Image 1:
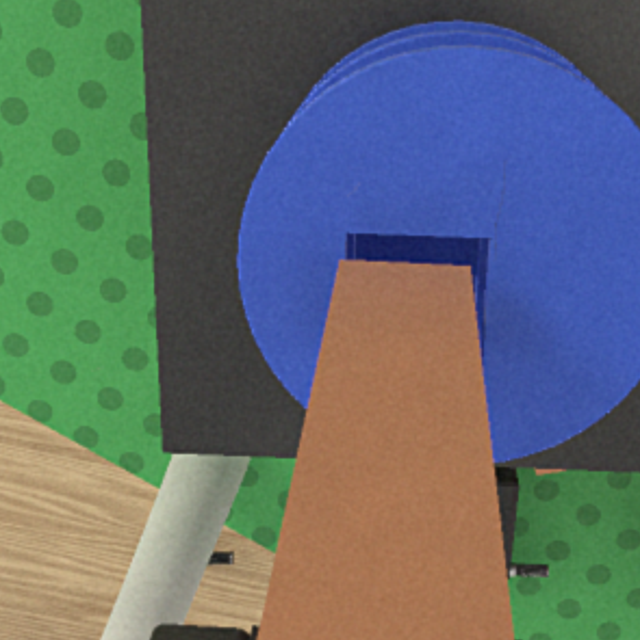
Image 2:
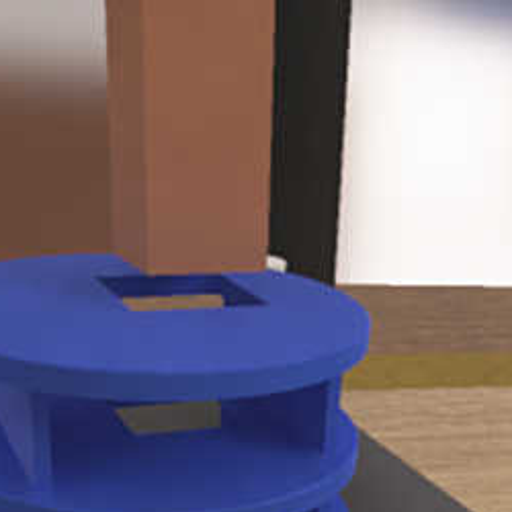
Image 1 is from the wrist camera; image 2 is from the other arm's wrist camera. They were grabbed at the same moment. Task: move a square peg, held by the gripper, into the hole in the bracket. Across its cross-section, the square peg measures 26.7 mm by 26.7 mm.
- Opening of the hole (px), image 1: (415, 302)
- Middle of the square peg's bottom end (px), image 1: (402, 321)
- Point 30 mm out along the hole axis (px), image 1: (414, 365)
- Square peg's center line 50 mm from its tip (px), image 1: (395, 463)
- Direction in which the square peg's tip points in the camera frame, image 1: [0.02, -0.34, 0.94]
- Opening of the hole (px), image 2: (179, 290)
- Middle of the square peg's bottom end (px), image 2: (188, 262)
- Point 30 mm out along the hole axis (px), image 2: (181, 148)
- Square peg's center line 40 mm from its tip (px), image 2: (187, 65)
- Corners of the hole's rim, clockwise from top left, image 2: (94, 276), (218, 272), (269, 305), (133, 311)
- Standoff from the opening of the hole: 5.7 mm
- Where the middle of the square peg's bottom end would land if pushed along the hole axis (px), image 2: (188, 287)
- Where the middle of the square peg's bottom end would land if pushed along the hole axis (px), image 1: (402, 310)
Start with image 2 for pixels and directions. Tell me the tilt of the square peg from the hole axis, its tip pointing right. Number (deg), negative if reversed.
1.0
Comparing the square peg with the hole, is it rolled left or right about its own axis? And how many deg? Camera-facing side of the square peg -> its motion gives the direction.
Left, 0.7 degrees
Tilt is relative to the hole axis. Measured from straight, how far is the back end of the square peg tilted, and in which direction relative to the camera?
2.7°, away from the camera
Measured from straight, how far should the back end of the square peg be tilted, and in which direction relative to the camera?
2.7°, toward the camera
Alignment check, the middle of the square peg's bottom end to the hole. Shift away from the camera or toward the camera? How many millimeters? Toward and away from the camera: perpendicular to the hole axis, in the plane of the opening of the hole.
Toward, 2.8 mm
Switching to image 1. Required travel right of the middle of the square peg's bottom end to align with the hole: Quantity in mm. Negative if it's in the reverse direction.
2.7
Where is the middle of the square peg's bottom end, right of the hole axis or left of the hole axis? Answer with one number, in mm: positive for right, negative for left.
-2.7
